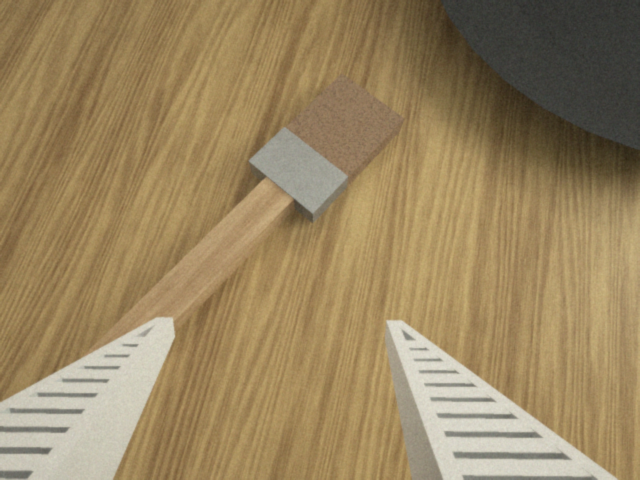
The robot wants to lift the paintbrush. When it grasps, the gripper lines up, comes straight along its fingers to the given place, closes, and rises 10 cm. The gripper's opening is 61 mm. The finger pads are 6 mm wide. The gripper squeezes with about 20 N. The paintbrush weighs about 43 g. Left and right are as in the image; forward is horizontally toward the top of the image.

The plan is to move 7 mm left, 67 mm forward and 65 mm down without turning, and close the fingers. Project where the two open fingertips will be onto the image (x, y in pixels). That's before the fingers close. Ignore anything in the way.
(215, 202) and (343, 204)

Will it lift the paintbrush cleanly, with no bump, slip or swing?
No.

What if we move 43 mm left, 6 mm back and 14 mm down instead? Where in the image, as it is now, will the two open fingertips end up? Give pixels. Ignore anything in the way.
(46, 351) and (242, 353)

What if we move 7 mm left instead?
(150, 326) and (362, 329)

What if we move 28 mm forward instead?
(183, 236) and (381, 239)

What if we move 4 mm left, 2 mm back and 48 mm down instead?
(199, 348) and (356, 350)

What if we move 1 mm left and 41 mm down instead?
(205, 341) and (367, 343)

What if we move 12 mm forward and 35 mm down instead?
(205, 307) and (369, 309)

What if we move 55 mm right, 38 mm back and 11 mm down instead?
(365, 466) and (578, 468)

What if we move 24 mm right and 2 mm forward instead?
(259, 318) and (468, 321)
